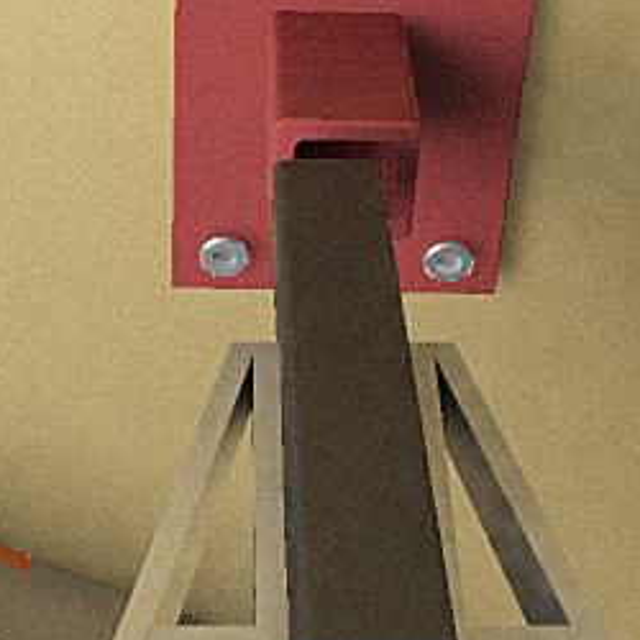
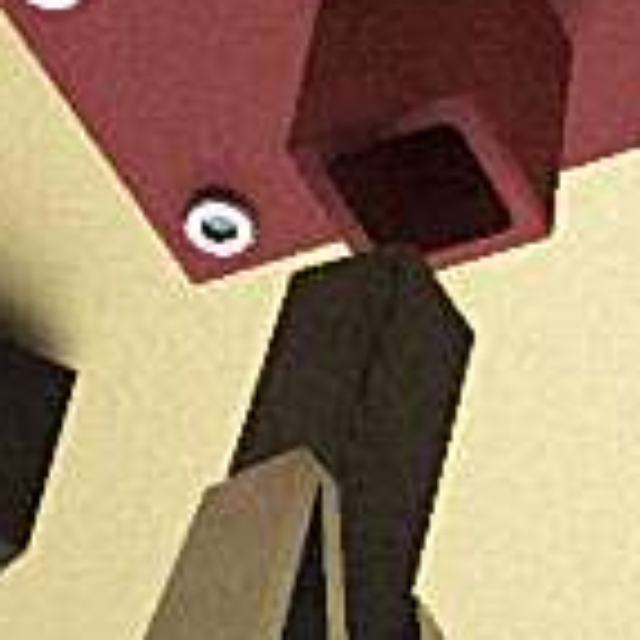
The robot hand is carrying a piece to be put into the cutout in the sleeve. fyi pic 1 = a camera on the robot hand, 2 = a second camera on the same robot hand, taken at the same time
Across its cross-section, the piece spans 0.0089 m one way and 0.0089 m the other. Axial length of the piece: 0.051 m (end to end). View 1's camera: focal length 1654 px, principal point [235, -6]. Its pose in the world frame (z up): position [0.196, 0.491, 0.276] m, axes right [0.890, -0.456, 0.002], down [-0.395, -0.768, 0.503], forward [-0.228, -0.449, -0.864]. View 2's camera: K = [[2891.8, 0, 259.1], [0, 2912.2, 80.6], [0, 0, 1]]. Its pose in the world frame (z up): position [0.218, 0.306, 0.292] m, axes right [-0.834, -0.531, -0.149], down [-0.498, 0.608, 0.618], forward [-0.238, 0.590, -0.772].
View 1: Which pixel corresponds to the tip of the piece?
[325, 205]
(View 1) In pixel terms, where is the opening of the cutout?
[344, 182]
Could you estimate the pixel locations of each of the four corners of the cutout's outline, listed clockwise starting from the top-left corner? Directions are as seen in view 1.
[294, 138], [400, 141], [392, 225], [289, 223]
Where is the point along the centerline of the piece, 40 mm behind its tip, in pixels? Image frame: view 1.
[361, 558]
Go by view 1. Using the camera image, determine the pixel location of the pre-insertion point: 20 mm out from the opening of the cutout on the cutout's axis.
[359, 339]
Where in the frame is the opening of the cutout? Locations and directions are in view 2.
[419, 194]
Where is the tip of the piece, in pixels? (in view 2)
[382, 307]
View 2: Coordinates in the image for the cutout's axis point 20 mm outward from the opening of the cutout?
[380, 431]
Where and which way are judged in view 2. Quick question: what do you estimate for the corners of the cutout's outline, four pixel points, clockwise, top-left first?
[318, 161], [453, 118], [520, 227], [386, 268]
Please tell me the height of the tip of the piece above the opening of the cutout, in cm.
0.68 cm
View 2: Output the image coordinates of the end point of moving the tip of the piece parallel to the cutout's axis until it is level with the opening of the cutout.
[395, 231]
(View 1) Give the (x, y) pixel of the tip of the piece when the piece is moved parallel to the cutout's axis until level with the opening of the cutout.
[321, 157]
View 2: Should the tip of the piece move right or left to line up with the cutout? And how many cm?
Right, 0.11 cm
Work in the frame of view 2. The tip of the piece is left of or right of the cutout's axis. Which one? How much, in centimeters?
Left, 0.11 cm
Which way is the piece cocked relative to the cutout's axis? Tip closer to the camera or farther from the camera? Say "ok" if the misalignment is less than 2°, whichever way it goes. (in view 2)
Closer
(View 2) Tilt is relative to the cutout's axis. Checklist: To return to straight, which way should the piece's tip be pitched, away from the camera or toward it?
The tip should be pitched 3° away from the camera.
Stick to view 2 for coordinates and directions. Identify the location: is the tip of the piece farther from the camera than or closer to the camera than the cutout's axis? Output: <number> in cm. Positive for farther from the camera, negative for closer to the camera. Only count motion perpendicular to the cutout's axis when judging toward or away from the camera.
0.33
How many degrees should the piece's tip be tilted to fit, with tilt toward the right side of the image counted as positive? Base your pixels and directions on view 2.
-4°
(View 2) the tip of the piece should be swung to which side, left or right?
left
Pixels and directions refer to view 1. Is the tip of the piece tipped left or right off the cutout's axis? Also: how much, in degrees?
Left, 1°
